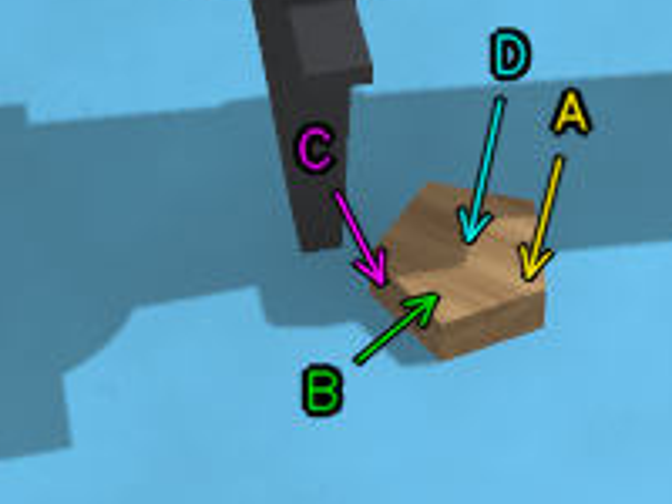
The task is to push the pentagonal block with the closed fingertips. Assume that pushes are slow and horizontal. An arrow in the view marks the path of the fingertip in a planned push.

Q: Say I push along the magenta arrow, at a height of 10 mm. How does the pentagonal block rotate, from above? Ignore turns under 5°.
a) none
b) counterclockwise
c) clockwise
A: b
